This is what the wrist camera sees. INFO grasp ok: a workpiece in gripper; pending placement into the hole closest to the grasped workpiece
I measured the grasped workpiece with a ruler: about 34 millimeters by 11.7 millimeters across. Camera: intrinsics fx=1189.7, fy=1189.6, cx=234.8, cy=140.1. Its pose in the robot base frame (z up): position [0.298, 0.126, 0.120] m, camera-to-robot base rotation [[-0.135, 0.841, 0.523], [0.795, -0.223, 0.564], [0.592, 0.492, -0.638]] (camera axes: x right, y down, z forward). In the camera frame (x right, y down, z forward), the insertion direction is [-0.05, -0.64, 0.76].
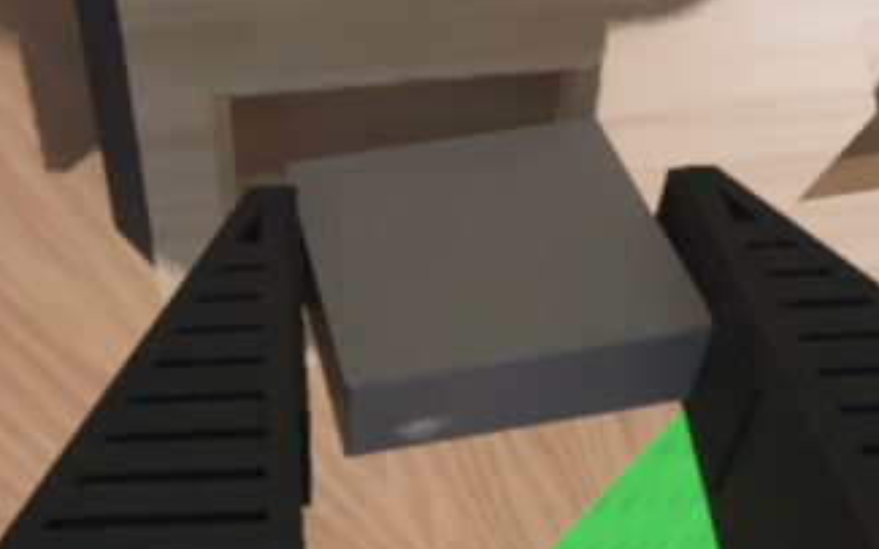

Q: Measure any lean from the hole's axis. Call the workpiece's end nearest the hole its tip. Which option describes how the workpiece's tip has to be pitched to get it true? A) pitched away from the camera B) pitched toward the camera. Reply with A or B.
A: A
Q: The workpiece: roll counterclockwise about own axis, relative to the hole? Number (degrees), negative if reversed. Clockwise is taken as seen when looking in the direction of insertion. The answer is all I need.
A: 0
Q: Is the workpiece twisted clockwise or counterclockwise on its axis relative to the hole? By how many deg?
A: 0°
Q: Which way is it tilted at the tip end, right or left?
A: left
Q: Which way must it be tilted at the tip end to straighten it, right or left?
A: right
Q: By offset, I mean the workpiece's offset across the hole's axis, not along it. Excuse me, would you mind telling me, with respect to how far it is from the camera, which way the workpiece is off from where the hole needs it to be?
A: Too far from the camera
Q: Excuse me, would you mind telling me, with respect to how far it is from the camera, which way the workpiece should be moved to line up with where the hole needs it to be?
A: Nearer the camera
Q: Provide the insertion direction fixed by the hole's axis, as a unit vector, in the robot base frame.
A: [-0.13, 0.54, -0.83]
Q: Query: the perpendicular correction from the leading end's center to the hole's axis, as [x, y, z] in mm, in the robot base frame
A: [-1.2, -3.2, -1.9]
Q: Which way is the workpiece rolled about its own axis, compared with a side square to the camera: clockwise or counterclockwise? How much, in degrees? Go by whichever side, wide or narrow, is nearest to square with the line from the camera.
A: clockwise, 19°
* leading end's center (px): (437, 176)
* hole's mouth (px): (403, 148)
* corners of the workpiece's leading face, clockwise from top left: (283, 161), (594, 114), (579, 191), (286, 236)
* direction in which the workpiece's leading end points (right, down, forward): [-0.16, -0.66, 0.73]
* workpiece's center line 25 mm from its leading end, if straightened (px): (485, 354)
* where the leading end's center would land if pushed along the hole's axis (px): (432, 158)
